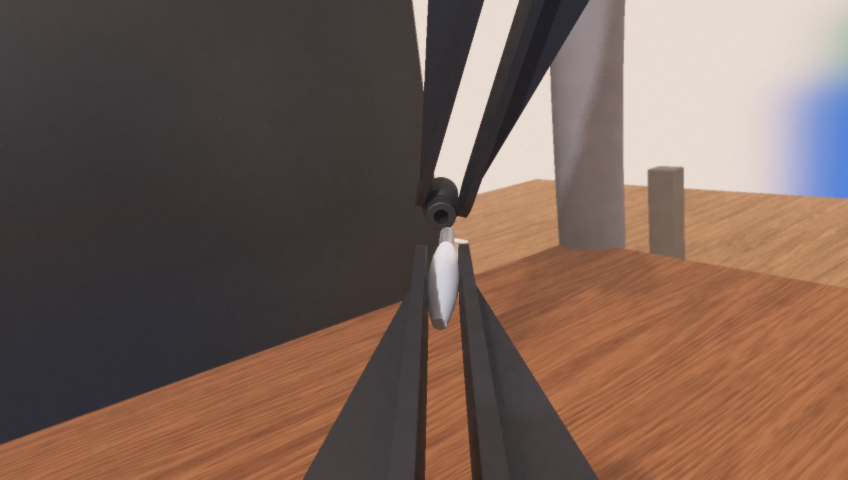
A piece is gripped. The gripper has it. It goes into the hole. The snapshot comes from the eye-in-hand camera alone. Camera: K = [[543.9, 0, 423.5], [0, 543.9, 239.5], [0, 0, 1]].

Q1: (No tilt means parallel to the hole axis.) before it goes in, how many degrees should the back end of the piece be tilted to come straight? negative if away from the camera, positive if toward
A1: +11°

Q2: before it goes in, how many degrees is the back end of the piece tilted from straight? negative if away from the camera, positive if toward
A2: -11°

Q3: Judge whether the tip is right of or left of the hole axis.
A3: right

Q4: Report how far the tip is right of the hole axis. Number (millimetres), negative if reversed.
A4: 1.7

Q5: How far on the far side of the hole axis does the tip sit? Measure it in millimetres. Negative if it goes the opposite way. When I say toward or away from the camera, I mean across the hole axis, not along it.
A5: 0.6

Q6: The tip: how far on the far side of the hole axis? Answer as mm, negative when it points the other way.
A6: 0.6

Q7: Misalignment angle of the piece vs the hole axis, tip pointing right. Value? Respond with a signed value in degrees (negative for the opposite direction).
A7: 4

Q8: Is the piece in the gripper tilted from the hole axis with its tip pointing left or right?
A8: right

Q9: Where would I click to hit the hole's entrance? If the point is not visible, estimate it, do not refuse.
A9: (441, 216)

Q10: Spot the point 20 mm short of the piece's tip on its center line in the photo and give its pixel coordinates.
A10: (443, 275)

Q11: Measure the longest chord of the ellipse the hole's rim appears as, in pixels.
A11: 15

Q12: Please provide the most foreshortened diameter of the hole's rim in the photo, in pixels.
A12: 14

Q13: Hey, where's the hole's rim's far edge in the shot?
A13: (441, 223)

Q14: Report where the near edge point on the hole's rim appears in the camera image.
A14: (440, 209)

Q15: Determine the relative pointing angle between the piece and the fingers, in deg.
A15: 12

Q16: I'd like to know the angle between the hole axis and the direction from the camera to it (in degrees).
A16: 20

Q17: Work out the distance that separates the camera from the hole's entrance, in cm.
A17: 16.7 cm

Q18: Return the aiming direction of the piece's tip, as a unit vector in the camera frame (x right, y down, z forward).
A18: [0.08, -0.56, 0.83]

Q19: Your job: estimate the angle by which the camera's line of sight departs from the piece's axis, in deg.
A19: 33

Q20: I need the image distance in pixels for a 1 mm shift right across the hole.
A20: 3.3

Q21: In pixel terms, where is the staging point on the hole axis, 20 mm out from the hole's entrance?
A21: (441, 242)

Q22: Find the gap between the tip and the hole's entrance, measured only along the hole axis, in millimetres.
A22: 11.8

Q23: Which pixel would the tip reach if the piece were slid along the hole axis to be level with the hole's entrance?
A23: (446, 218)

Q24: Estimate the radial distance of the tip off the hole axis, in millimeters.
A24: 1.8
